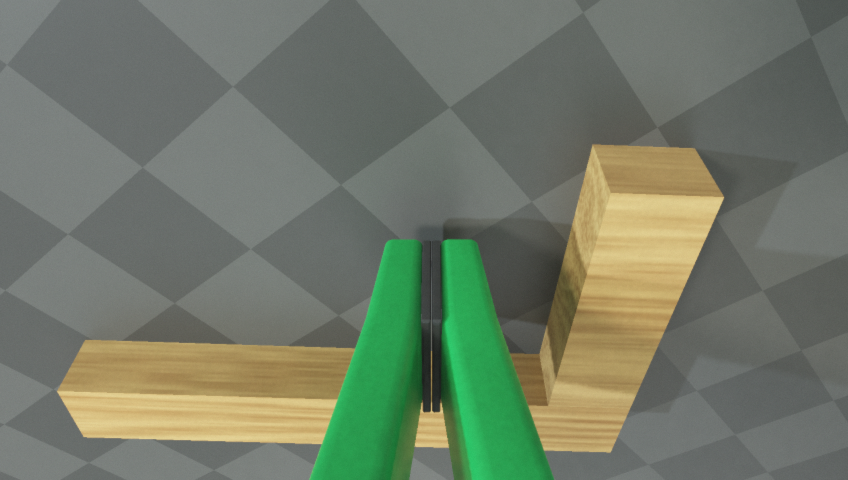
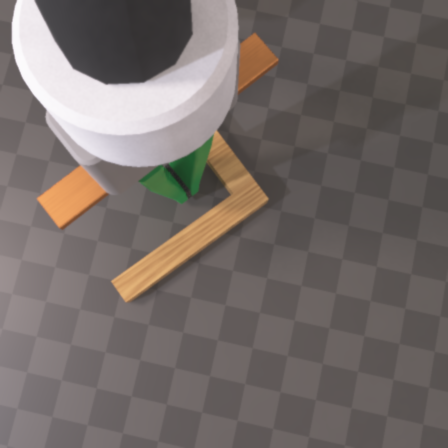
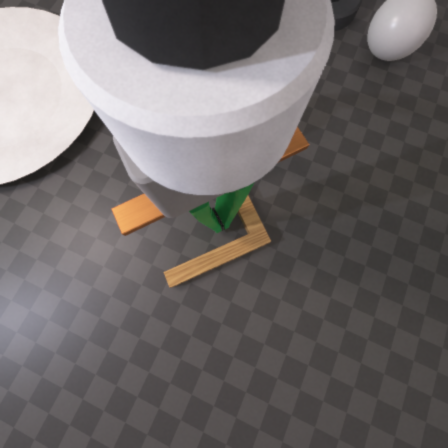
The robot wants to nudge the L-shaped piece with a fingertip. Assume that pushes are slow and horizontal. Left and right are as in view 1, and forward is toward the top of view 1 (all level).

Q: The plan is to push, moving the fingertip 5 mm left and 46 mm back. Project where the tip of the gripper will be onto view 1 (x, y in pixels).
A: [409, 434]

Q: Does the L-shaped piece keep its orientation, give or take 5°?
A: Yes.
